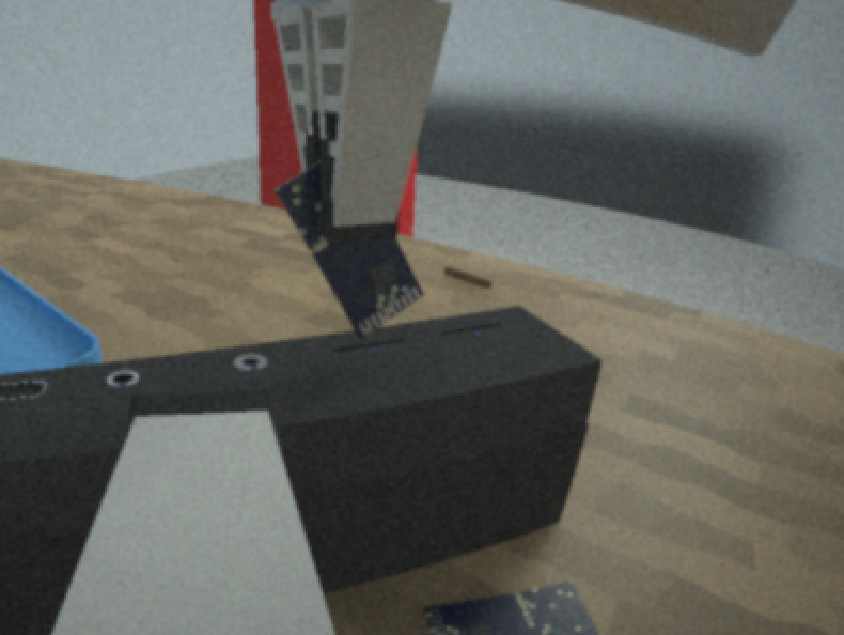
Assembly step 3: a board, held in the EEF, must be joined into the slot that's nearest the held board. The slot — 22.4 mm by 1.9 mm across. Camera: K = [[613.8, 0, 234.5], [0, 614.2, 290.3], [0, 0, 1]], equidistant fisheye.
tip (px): (391, 316)
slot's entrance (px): (368, 345)
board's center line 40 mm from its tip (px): (324, 191)
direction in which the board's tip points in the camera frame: [0.51, 0.81, 0.30]
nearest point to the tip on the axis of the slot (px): (370, 312)
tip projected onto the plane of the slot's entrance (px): (389, 349)

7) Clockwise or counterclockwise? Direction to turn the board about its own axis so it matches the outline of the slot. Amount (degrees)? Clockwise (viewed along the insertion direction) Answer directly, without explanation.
clockwise, 1°

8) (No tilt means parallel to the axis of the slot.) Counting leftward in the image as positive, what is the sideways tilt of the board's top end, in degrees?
28°

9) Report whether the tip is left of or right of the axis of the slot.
right

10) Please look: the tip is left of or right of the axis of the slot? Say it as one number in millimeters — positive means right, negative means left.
6.0
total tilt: 28°
